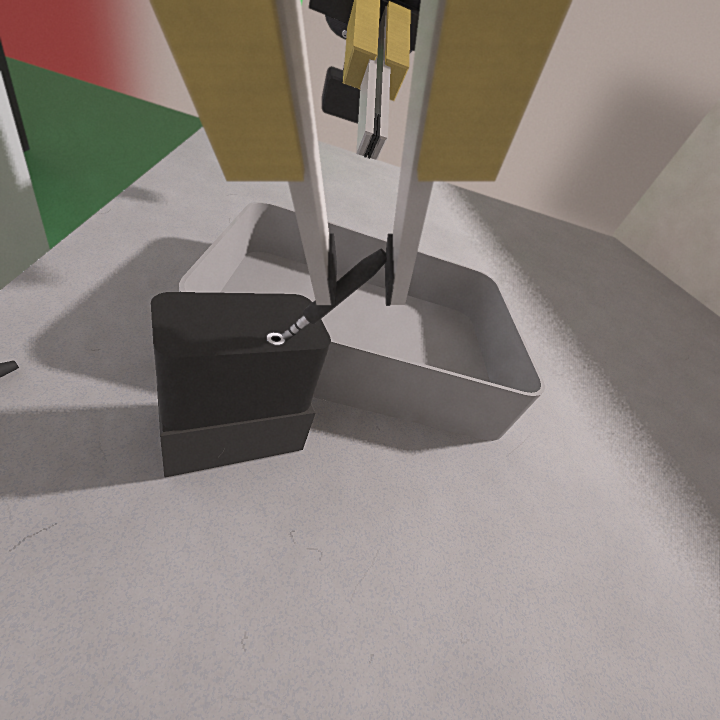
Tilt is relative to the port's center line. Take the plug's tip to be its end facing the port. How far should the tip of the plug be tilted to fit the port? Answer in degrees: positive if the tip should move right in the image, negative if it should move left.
+30.8°
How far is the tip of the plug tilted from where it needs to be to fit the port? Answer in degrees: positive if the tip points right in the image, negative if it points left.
-30.8°
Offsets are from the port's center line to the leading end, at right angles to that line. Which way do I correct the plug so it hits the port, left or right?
left
